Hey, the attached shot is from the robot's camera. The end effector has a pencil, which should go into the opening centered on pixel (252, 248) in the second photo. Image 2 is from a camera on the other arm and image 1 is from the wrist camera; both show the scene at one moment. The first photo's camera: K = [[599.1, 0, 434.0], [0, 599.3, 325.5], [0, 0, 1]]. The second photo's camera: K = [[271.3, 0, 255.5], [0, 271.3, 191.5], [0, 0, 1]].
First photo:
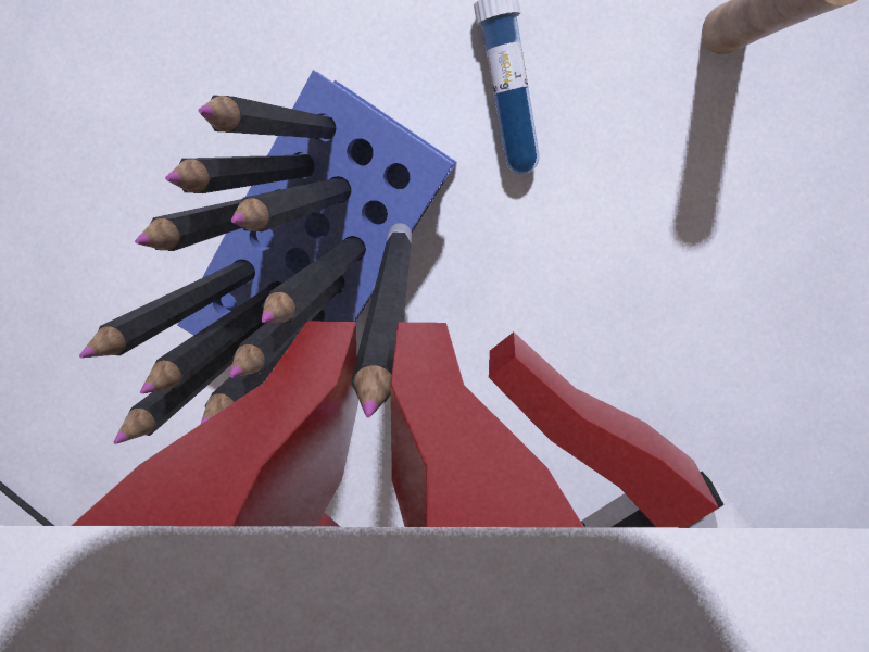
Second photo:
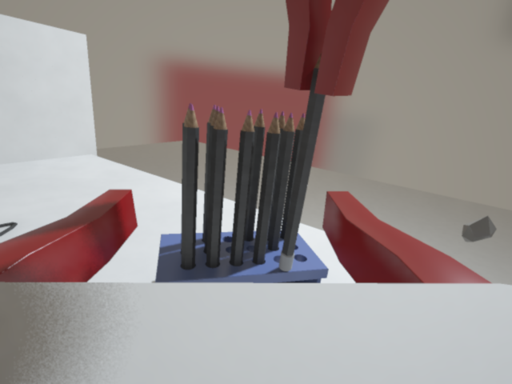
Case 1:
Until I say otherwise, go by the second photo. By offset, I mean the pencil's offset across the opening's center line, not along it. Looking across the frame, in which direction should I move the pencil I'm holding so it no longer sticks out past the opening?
To the left.
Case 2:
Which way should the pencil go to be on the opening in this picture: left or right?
left
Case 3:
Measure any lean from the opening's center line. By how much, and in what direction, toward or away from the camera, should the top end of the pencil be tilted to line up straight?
7° away from the camera
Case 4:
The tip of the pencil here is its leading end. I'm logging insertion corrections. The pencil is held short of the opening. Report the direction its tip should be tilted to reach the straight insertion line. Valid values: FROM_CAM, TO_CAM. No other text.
TO_CAM
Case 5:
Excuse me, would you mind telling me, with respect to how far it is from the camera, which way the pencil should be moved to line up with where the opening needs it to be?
Farther from the camera
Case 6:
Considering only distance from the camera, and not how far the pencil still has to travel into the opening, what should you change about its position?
Move it farther from the camera
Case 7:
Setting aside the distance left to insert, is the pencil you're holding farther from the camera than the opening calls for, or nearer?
Nearer
